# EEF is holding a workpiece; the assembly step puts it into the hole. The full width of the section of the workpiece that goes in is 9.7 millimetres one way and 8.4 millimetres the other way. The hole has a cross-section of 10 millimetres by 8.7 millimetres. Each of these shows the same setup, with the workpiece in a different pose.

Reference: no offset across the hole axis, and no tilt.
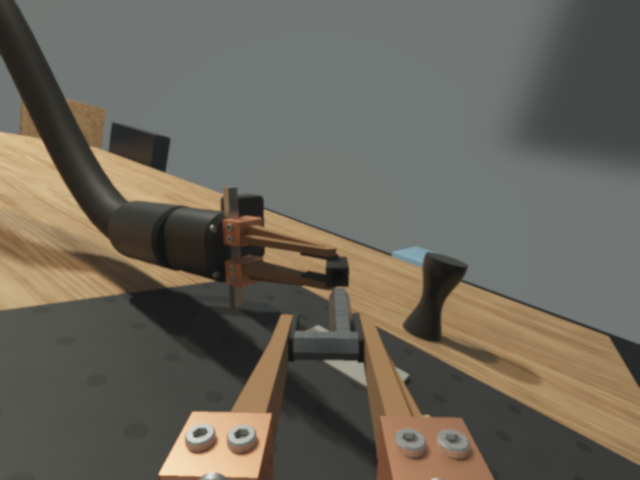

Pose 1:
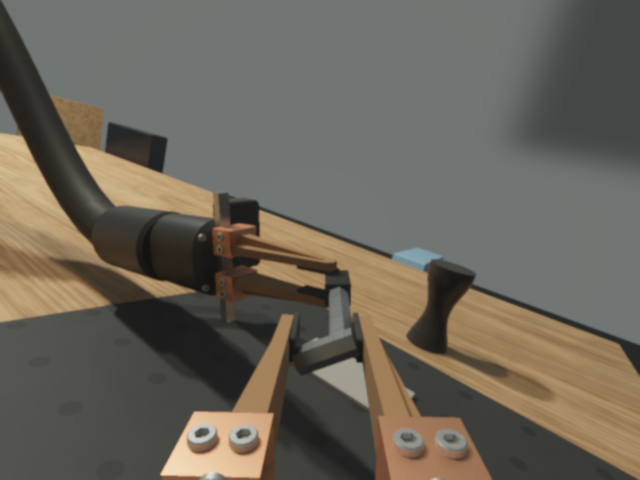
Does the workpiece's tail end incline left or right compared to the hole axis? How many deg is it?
0.0 degrees
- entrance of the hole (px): (337, 295)
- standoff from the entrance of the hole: 6.0 mm

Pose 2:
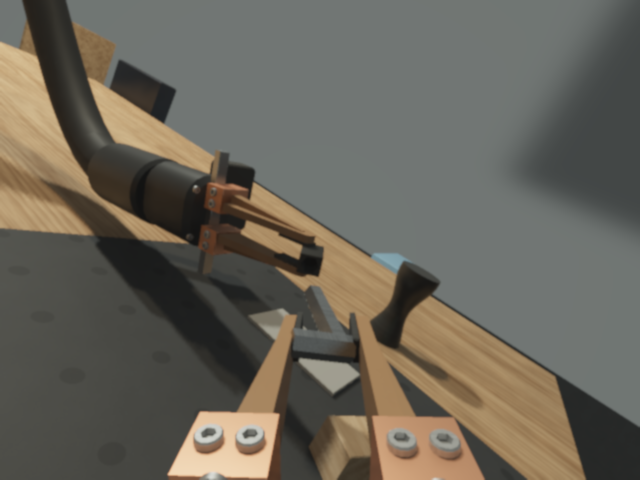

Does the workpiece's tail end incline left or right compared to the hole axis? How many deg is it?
right, 13.1 degrees
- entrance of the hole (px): (309, 265)
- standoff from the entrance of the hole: 28.0 mm

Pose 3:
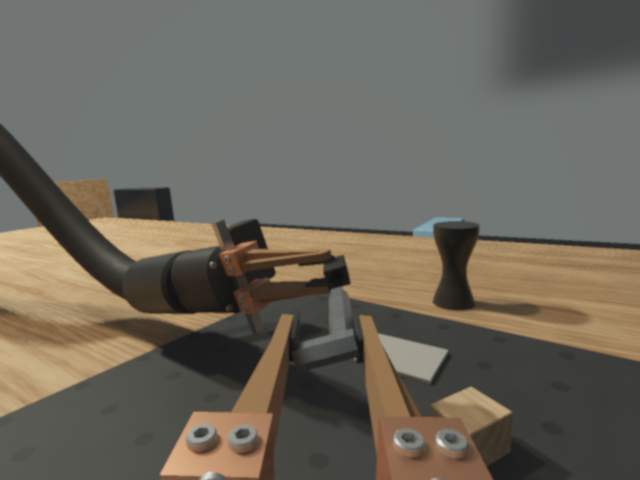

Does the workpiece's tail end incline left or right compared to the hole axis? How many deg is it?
0.0 degrees
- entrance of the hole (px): (337, 278)
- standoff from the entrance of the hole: 27.6 mm

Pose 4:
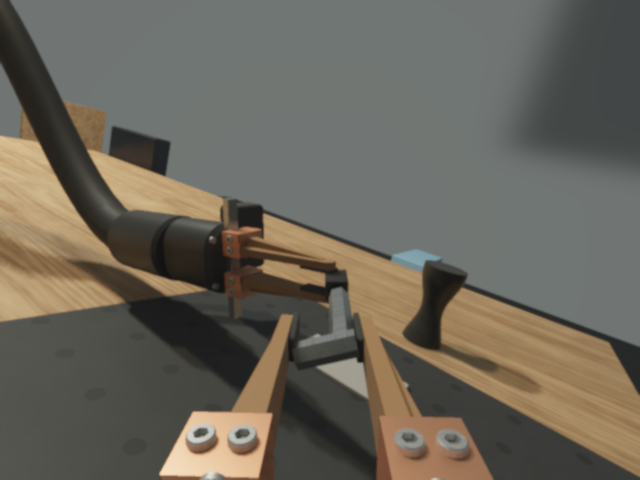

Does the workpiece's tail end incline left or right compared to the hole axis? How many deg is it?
0.0 degrees
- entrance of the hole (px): (336, 291)
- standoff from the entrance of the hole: 26.8 mm

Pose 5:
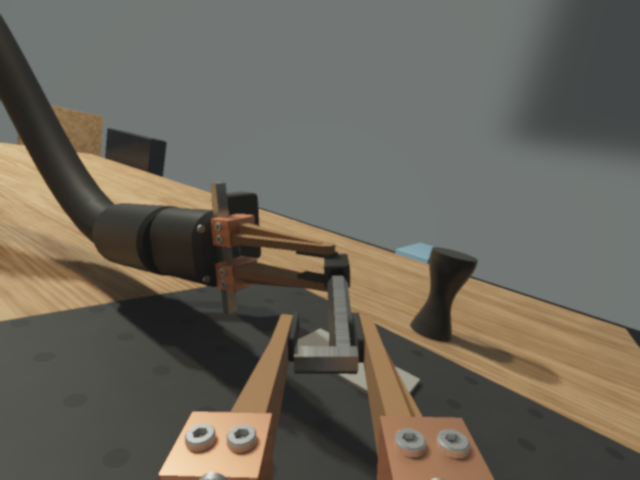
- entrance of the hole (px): (337, 277)
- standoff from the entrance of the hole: 9.3 mm

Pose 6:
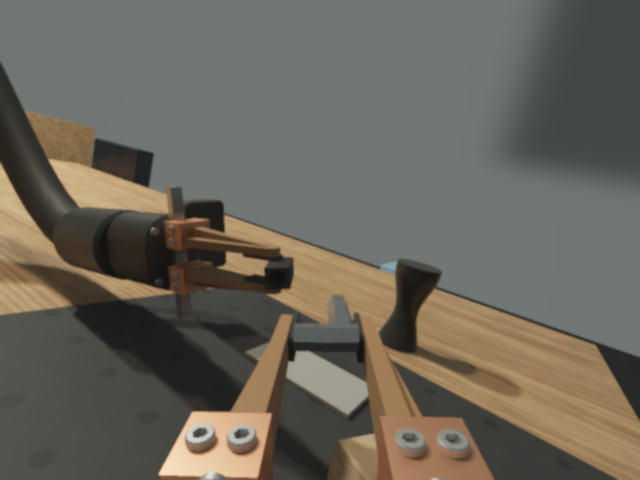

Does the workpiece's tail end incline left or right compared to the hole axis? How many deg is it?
left, 0.6 degrees
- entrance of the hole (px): (277, 278)
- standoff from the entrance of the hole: 9.4 mm
